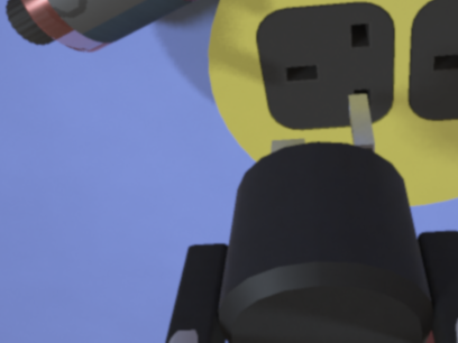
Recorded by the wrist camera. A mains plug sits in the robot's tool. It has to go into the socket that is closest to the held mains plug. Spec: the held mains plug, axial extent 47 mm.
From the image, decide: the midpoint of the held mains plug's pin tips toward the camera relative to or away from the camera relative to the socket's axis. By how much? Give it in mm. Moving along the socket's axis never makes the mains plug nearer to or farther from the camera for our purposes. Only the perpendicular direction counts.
away, 2.5 mm
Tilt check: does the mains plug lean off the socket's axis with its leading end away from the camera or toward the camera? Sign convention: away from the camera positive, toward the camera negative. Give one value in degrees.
0
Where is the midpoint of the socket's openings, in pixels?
(327, 72)
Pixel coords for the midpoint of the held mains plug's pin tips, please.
(319, 141)
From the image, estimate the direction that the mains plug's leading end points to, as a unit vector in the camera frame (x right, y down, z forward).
[0.00, -0.58, 0.82]
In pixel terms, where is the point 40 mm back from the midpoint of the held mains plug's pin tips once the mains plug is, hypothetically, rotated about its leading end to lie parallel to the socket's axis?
(325, 301)
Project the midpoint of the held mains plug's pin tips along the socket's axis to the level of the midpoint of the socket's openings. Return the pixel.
(317, 79)
